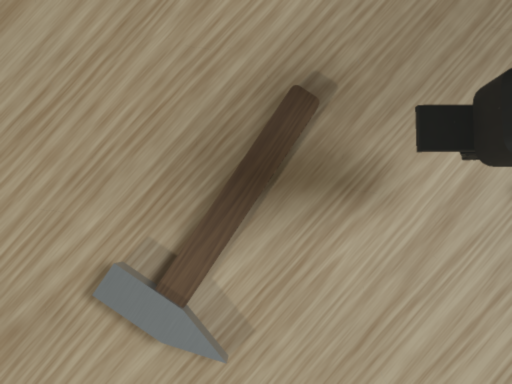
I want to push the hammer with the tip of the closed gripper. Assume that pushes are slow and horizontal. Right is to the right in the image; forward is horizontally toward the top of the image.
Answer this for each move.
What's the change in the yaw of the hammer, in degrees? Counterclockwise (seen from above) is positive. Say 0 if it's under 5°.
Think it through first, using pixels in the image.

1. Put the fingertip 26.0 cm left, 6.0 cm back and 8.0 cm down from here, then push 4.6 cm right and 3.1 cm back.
Center of mass: (164, 298)
Path: (90, 245) to (150, 286)
Looking along the push, its line passes 0.2 cm left of the center of mass.
That leaves almost no lever to turn it.
Answer: 0
